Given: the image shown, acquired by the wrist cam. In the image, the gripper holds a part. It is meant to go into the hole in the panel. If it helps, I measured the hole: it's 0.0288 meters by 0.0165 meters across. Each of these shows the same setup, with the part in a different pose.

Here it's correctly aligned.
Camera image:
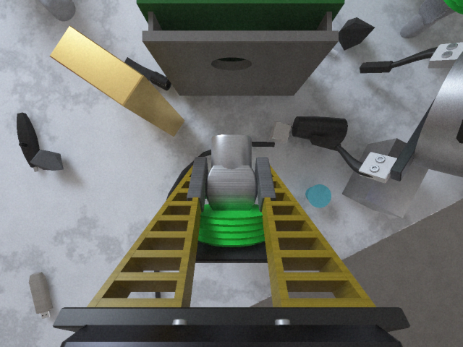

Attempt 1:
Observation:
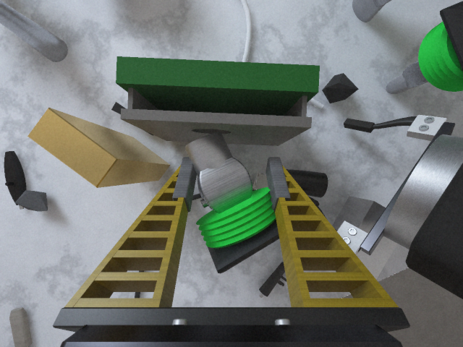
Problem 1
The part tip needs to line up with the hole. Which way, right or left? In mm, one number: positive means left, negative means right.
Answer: -5.7
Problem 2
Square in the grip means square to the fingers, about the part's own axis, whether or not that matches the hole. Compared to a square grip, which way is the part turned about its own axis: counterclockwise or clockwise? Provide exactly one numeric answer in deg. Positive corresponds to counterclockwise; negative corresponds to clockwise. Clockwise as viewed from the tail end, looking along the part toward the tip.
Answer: -14
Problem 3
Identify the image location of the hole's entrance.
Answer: (211, 131)
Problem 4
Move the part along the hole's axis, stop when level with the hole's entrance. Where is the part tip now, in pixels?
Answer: (203, 130)
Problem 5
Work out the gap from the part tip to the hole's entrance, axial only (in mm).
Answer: 6.3 mm
